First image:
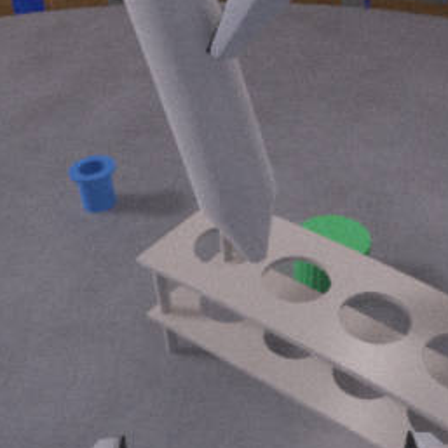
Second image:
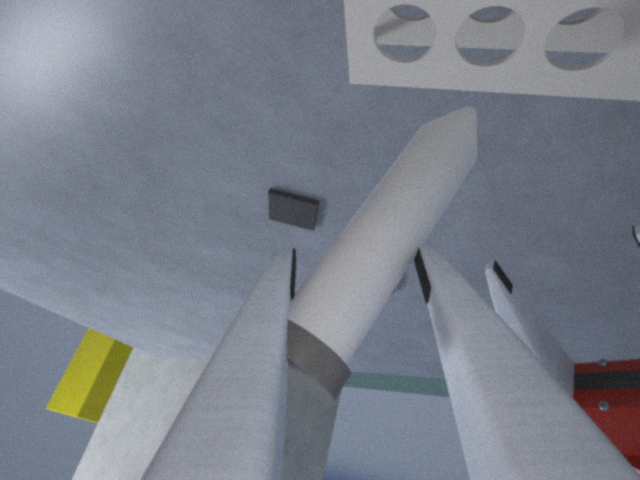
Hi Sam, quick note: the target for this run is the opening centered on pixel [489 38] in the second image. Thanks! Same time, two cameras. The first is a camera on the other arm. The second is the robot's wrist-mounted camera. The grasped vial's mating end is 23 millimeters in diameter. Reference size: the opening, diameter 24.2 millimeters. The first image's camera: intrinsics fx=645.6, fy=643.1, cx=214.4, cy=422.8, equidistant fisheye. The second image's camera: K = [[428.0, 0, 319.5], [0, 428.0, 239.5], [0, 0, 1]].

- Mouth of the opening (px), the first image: [296, 278]
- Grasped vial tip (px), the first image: [257, 258]
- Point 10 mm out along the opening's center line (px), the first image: [297, 256]
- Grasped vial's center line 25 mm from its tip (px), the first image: [234, 185]
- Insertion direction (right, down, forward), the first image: [0.07, 0.58, 0.81]
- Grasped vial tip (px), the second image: [469, 112]
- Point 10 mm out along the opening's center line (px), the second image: [488, 55]
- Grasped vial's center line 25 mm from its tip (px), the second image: [440, 154]
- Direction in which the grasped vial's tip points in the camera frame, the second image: [0.56, -0.72, 0.42]
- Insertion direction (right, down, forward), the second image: [0.24, -0.84, 0.49]
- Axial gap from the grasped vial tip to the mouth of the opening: 19.7 mm
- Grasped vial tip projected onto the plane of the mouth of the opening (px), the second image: [472, 78]
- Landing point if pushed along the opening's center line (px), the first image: [258, 304]
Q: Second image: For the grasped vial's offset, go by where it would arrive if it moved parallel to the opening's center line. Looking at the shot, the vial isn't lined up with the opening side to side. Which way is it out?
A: Left
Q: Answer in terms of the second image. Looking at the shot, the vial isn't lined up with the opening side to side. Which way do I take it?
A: Right
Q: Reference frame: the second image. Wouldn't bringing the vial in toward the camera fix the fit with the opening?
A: Yes
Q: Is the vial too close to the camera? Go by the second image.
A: No.
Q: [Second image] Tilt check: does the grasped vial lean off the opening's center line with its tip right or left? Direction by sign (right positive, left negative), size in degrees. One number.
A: 19.5
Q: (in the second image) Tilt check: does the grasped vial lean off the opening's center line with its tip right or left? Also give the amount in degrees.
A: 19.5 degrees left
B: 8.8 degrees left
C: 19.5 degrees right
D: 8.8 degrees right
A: C
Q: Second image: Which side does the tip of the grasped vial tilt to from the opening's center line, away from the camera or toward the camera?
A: Away
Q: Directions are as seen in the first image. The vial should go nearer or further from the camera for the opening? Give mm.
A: Further, 13.0 mm.
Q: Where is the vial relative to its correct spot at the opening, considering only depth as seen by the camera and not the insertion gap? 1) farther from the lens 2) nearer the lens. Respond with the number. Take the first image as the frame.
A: 2
